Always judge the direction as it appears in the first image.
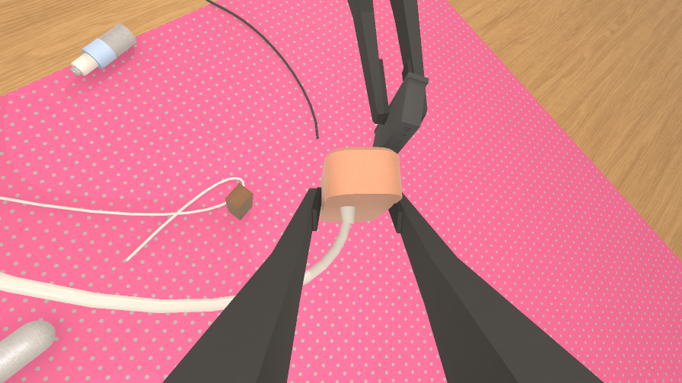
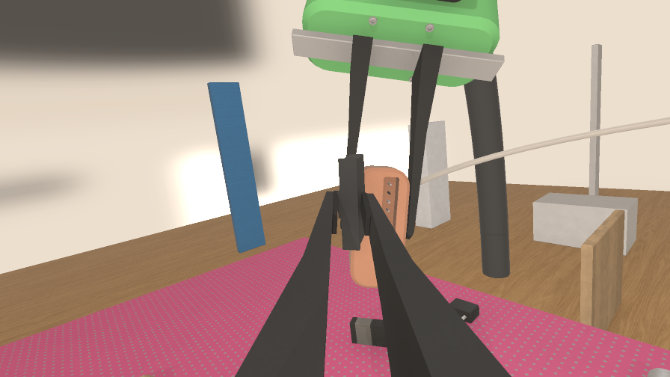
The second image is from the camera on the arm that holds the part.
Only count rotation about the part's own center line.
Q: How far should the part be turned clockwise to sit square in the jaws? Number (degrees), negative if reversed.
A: -6

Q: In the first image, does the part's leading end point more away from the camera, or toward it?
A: Toward

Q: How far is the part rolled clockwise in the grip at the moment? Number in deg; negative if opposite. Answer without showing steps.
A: 6
